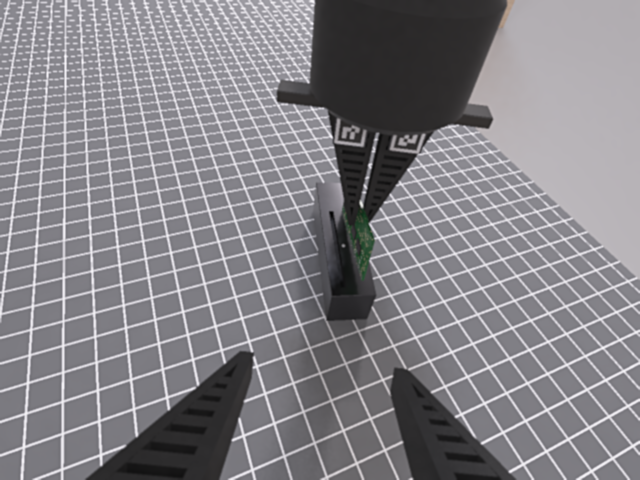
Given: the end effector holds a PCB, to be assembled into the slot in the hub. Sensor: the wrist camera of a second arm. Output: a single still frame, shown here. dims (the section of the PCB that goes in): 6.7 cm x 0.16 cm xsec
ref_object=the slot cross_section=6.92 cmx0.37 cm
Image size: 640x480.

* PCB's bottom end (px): [351, 243]
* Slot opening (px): [336, 246]
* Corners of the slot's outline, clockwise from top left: [328, 210], [333, 210], [346, 287], [340, 287]
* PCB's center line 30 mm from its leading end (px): [359, 210]
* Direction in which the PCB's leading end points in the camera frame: [-0.10, 0.69, 0.72]
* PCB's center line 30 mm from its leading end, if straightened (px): [359, 213]
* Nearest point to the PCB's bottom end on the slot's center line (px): [337, 243]
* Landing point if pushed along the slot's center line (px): [351, 246]

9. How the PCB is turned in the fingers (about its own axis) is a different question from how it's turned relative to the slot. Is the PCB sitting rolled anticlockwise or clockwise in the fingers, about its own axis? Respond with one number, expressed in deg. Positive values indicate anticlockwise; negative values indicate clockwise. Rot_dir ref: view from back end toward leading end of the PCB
13.3

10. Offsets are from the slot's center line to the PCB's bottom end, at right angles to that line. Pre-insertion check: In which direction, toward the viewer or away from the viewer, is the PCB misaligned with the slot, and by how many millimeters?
Away from the viewer, 2.6 mm

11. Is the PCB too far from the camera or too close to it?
Too far from the camera, by 2.6 mm.

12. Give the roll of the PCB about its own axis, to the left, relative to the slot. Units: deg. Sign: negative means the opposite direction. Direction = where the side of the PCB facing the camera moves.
-2.6

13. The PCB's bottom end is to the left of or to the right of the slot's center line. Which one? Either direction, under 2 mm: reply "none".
Right

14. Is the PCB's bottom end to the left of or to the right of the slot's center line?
Right

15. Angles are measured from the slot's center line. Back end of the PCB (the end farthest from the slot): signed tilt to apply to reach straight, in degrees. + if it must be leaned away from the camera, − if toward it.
-5.1°

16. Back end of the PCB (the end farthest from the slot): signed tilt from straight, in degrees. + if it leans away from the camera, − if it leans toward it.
5.1°
